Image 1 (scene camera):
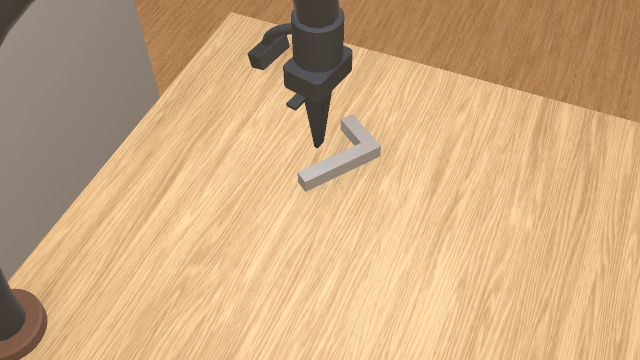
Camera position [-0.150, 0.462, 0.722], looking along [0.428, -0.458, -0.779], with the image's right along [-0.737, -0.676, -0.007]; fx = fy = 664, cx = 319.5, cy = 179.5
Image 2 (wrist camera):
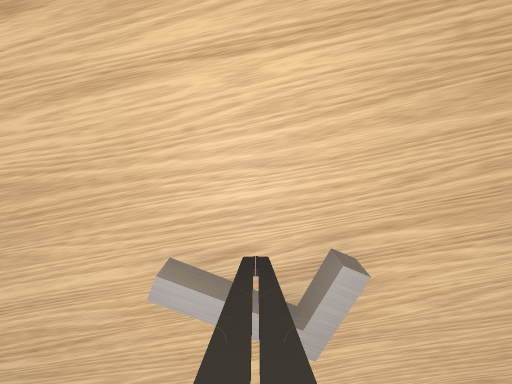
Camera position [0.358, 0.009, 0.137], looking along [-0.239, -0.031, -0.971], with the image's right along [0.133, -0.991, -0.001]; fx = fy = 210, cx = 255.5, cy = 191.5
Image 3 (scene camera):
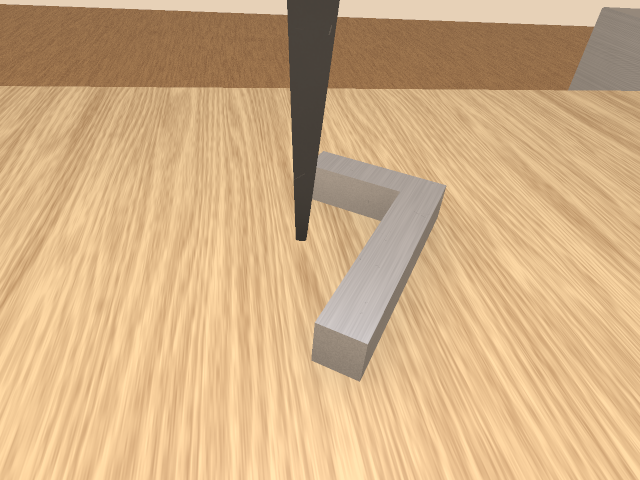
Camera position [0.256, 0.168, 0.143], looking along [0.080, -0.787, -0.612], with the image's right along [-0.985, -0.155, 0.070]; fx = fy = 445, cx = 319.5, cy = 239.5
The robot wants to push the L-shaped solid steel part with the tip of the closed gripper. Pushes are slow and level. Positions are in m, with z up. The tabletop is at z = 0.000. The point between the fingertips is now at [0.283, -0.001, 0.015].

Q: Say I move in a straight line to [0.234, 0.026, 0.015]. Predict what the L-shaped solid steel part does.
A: It slides, and turns counterclockwise by about 20° (seen from above).

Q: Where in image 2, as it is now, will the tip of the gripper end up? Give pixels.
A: [208, 316]

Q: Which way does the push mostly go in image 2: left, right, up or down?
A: down
